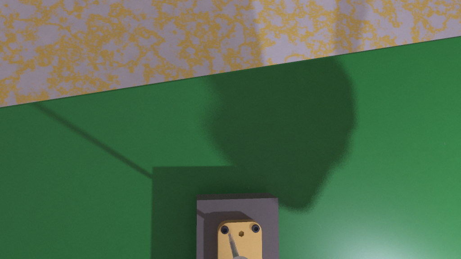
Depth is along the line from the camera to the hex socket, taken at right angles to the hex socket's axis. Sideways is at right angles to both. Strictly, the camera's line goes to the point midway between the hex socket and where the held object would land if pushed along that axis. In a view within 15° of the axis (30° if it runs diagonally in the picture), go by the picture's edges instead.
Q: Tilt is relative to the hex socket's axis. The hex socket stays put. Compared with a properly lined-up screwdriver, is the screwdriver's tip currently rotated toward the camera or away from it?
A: The tip is rotated 5° away from the camera.
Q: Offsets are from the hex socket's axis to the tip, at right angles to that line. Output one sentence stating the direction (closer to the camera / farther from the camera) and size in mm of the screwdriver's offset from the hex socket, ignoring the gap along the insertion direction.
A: The screwdriver is 5.1 mm closer to the camera.
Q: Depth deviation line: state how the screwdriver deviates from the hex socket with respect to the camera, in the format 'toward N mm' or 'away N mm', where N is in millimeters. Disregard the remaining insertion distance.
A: toward 5.1 mm
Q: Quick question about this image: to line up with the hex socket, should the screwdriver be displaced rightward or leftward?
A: It should be displaced rightward.
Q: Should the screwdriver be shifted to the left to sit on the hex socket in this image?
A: No
